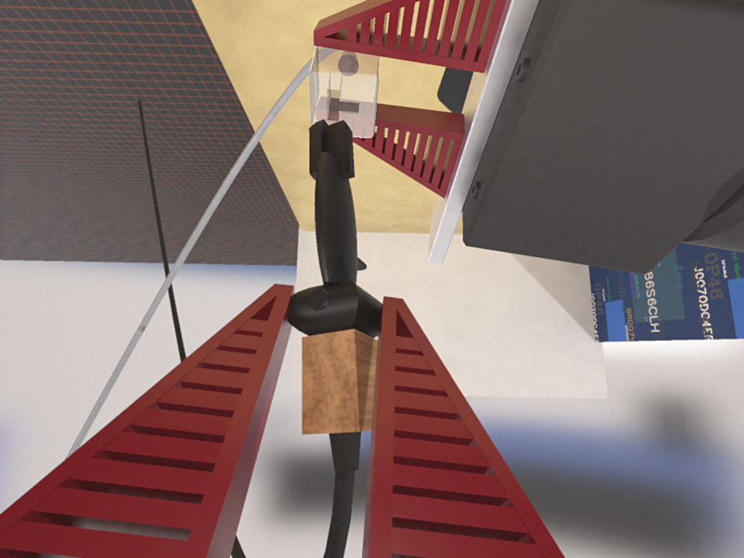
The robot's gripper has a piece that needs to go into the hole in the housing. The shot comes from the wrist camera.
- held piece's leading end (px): (333, 126)
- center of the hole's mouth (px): (343, 107)
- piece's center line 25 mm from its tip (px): (337, 221)
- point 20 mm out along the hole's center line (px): (337, 151)
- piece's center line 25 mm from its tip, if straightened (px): (323, 198)
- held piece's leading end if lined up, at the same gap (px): (338, 143)
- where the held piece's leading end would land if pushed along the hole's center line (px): (338, 90)

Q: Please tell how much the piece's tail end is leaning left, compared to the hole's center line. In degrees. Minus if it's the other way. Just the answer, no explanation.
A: -8

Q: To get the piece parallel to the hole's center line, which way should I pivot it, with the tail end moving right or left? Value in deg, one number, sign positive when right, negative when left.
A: -8

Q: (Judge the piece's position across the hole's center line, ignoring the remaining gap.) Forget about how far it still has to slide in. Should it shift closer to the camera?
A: No

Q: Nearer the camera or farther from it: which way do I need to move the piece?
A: Farther from it.

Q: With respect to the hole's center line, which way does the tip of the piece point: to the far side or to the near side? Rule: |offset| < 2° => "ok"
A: near side

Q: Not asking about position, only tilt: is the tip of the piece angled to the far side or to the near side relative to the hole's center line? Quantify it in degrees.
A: 16° to the near side

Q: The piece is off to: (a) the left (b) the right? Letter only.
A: a

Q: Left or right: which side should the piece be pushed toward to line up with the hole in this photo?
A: right

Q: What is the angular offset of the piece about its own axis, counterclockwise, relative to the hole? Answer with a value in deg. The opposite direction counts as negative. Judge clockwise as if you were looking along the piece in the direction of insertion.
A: +27

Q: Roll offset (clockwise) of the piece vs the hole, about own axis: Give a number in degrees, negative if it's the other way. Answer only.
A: -27
